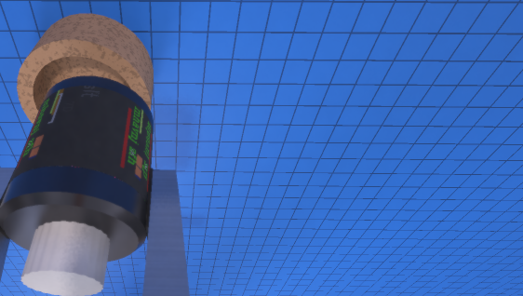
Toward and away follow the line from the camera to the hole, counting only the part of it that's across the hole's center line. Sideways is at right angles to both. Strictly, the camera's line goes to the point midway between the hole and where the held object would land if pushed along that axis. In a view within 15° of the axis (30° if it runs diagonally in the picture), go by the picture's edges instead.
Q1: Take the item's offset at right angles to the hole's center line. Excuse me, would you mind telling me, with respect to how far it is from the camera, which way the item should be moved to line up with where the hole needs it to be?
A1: Farther from the camera
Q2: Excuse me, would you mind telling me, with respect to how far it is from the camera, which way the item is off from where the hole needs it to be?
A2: Too near the camera
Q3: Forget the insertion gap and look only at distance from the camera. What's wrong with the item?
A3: Too close to the camera.
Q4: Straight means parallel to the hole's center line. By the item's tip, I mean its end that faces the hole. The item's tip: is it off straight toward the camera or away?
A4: Toward, by 6°.
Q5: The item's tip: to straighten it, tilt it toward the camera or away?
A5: Away, by 6°.
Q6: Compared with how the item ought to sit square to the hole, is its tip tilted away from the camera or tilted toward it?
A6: Toward it
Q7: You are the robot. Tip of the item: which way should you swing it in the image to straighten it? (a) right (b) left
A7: a
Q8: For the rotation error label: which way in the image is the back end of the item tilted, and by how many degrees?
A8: Right, 3°
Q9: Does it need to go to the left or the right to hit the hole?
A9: left
